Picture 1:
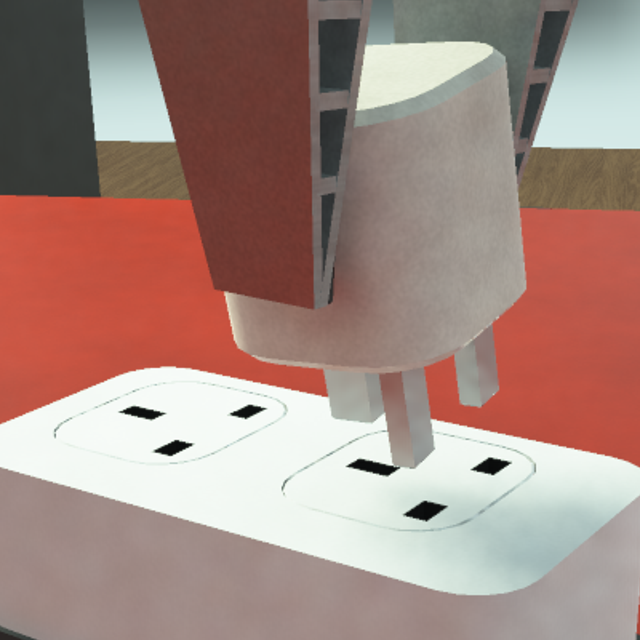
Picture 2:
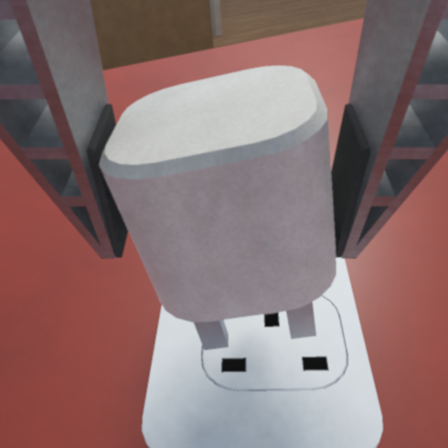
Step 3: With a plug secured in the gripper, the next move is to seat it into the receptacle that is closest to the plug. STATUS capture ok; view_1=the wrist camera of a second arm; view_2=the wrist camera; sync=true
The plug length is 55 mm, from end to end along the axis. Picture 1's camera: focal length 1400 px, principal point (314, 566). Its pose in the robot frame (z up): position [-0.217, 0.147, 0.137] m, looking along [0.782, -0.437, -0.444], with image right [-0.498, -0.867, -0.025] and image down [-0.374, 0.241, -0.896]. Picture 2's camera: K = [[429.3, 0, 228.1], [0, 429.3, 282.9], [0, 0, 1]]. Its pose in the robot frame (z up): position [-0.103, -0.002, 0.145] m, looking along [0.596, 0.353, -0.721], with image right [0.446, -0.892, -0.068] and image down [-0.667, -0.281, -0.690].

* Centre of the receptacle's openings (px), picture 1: (410, 476)
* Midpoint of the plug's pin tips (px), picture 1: (397, 422)
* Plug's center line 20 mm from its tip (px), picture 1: (380, 307)
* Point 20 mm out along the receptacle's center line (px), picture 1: (411, 362)
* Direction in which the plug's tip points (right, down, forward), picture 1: [0.16, 0.85, 0.51]
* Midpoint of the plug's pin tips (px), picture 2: (257, 311)
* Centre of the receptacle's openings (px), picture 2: (272, 335)
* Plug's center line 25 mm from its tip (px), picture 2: (240, 237)
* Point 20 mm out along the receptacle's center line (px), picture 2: (273, 288)
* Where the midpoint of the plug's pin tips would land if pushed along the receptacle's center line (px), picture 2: (258, 335)
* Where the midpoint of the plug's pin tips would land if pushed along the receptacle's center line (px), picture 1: (397, 483)
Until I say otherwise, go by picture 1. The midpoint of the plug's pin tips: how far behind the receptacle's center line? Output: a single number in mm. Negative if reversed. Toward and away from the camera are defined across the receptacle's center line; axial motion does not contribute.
-3.3
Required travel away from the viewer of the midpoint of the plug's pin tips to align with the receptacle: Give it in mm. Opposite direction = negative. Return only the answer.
3.3
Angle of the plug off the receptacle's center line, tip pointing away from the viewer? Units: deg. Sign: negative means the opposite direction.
5
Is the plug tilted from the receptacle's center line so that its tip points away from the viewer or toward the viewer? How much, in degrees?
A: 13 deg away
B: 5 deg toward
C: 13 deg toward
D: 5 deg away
D
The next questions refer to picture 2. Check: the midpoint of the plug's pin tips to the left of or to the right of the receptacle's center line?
Left
